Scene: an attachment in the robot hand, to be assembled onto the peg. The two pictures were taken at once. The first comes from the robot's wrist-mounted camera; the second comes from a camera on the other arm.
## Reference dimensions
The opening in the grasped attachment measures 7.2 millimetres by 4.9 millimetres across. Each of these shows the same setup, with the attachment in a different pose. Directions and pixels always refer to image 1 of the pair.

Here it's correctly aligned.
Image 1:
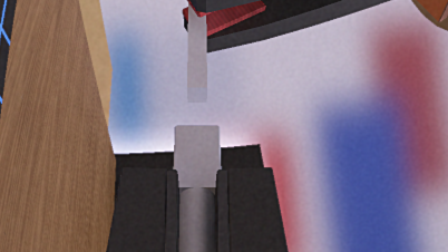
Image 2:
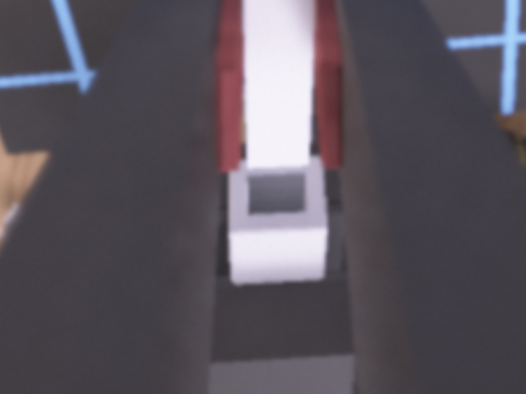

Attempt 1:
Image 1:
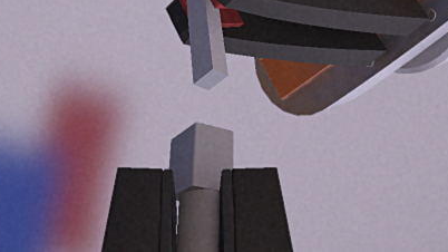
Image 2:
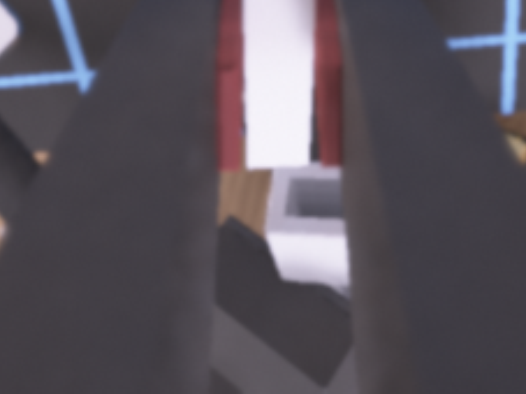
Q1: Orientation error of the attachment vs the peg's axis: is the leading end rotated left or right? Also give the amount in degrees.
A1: Right, 7°

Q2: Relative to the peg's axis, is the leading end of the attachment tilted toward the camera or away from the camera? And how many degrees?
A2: Toward, 6°
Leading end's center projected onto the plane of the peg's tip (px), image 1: [197, 90]

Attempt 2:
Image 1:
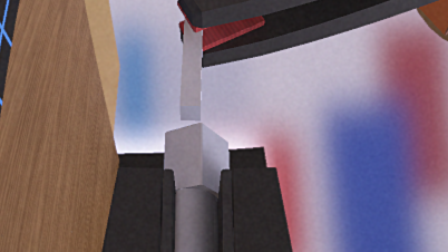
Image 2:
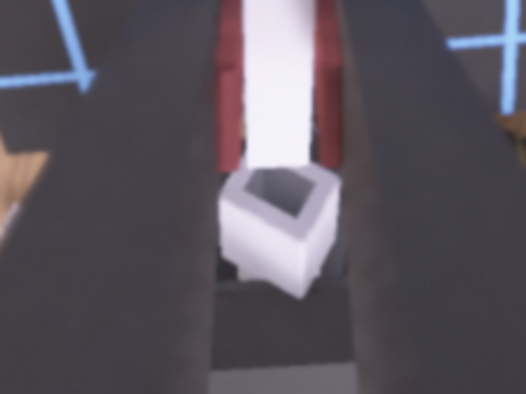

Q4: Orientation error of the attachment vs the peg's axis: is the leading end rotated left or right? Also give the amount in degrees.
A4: Left, 2°

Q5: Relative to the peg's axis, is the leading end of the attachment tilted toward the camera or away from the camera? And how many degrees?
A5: 0°
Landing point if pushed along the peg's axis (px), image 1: [197, 114]

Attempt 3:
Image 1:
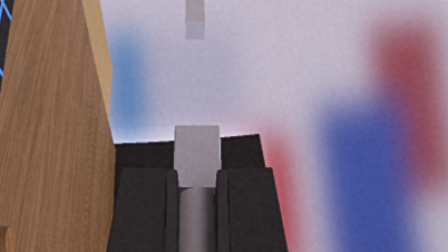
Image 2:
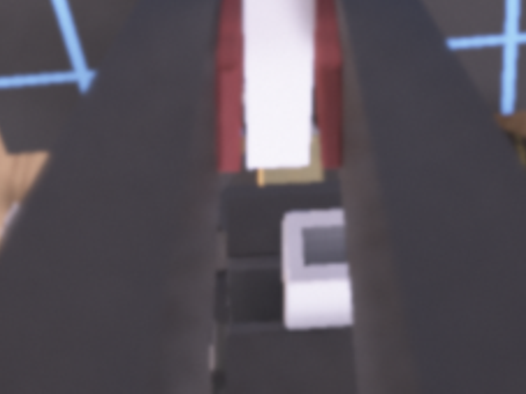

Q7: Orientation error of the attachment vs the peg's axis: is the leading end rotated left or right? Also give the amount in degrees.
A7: 0°

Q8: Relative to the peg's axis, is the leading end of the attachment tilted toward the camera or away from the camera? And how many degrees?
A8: 0°
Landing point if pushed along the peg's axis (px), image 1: [197, 48]

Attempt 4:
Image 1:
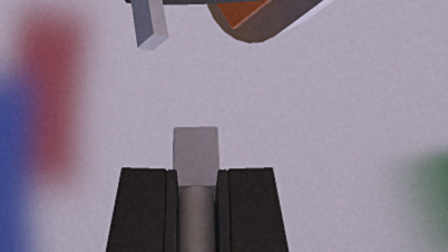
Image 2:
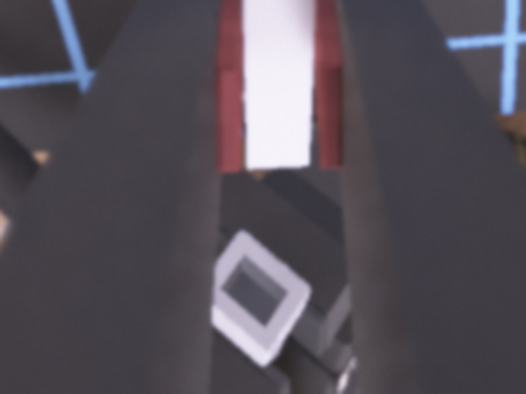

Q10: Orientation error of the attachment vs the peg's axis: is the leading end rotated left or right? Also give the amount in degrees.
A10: Right, 9°

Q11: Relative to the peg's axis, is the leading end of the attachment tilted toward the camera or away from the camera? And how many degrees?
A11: Away, 11°
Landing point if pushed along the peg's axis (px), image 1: [176, 40]

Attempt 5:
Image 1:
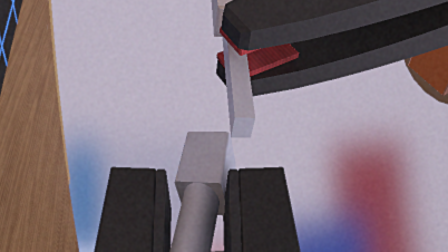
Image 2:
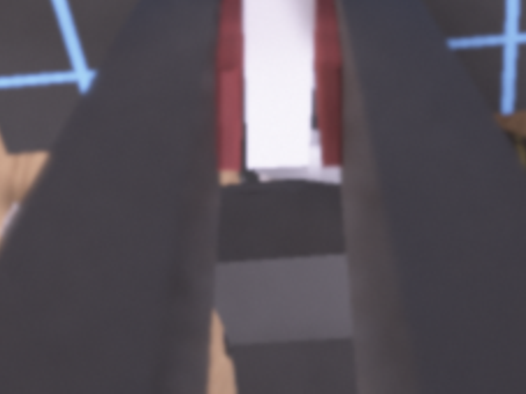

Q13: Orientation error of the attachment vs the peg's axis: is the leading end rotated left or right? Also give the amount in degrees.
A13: Right, 11°

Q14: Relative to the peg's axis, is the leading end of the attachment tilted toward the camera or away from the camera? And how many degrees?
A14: Away, 3°
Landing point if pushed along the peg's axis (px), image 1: [211, 139]
